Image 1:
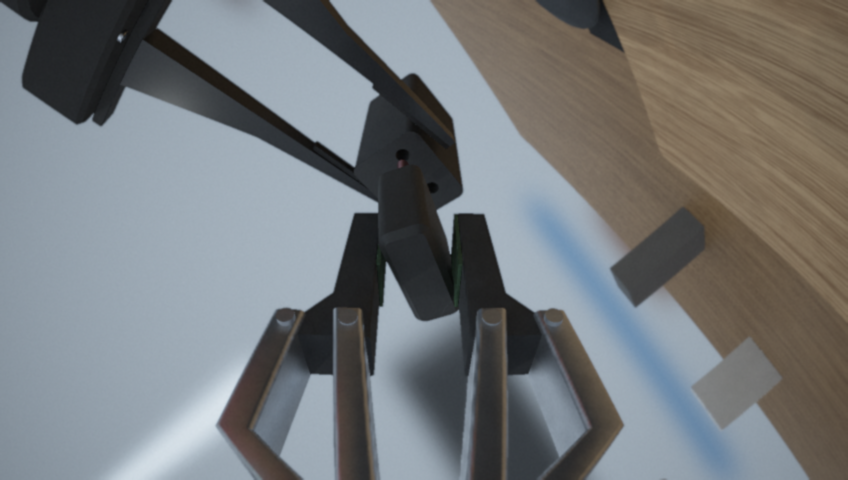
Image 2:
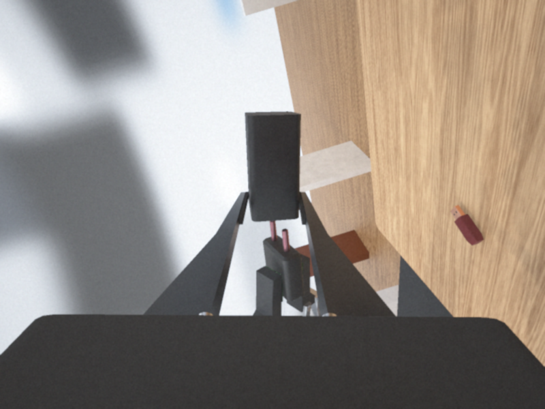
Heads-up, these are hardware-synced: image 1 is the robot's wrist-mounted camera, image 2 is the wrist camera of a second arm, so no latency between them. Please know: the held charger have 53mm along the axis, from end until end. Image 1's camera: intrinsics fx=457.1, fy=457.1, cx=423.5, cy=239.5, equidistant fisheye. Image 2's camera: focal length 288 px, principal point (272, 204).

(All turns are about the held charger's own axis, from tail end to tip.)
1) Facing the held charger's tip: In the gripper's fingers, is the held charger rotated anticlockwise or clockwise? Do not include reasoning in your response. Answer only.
Clockwise

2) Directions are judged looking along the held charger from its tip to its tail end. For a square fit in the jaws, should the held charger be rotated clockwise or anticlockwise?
Anticlockwise

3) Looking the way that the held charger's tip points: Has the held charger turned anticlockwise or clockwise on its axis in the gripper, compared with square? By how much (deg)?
Anticlockwise, 19 deg

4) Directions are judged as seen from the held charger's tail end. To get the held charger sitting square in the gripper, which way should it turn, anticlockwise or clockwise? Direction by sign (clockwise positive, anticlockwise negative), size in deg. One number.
19
